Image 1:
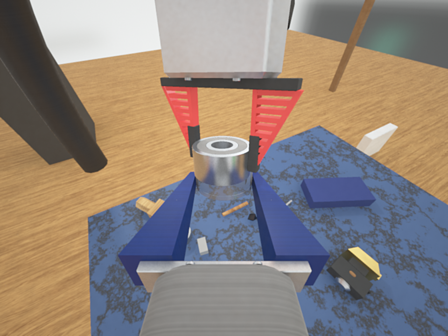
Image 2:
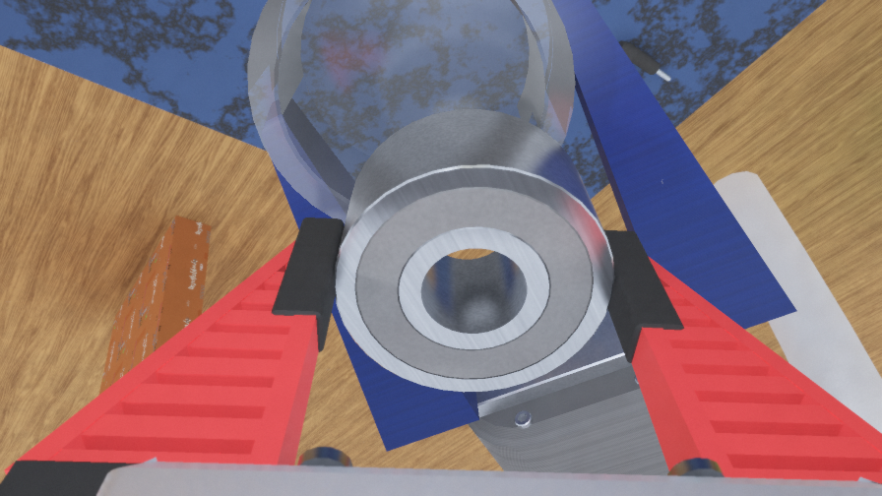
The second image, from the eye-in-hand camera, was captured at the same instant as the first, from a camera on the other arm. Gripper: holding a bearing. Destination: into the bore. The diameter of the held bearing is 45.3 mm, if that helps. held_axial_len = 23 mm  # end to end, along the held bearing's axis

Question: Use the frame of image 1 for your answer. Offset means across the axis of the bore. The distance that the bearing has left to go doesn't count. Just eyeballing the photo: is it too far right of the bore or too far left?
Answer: It's too far left.
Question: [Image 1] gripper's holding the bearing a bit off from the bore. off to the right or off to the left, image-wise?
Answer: to the left
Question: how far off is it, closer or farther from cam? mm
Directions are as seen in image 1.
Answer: closer, 26 mm
